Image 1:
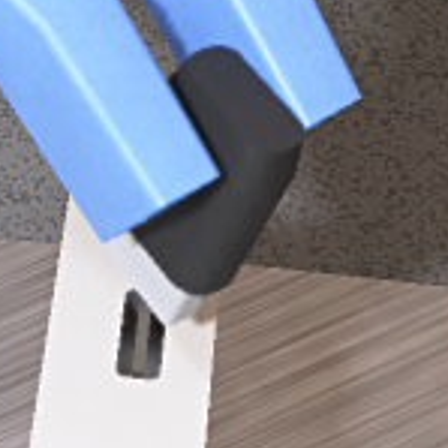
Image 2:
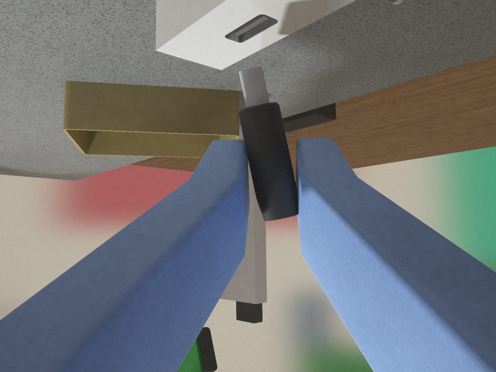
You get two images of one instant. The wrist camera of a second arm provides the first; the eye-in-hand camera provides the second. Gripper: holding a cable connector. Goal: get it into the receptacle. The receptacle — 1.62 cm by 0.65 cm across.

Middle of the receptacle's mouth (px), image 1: (142, 333)
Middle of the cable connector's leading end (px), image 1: (148, 280)
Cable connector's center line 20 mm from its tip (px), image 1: (196, 189)
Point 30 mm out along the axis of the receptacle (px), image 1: (158, 197)
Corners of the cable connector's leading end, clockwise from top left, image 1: (100, 246), (132, 232), (197, 314), (165, 329)
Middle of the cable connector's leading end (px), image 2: (251, 74)
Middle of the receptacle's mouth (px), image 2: (250, 29)
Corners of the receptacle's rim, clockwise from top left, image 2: (222, 36), (261, 13), (280, 21), (241, 43)
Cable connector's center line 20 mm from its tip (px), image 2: (266, 148)
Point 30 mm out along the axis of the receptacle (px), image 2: (251, 139)
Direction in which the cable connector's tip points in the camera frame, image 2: [-0.21, -0.98, -0.02]
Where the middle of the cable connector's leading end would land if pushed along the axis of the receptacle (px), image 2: (250, 29)
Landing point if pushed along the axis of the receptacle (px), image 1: (142, 334)

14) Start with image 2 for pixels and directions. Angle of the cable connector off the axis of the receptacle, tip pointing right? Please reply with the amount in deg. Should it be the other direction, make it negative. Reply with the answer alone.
-11

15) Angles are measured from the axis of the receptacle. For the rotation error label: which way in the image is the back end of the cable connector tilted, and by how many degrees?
Right, 11°

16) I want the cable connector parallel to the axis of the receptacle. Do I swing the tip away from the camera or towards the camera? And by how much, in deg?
8 degrees away

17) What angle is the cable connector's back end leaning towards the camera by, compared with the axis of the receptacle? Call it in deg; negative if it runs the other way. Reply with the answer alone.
-8

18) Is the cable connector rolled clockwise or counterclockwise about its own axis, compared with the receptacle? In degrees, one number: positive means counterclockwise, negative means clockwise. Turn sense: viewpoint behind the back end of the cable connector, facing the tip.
43

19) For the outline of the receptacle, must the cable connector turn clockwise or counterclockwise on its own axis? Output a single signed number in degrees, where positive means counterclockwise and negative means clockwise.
-43

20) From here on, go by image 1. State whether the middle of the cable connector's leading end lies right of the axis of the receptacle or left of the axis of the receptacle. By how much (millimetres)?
0.0 mm

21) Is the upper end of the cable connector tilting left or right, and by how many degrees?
Right, 14 degrees

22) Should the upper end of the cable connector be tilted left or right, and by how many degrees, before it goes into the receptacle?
Left, 14 degrees

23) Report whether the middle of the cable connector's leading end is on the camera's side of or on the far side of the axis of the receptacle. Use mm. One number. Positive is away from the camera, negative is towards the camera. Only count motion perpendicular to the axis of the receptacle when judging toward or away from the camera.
0.0
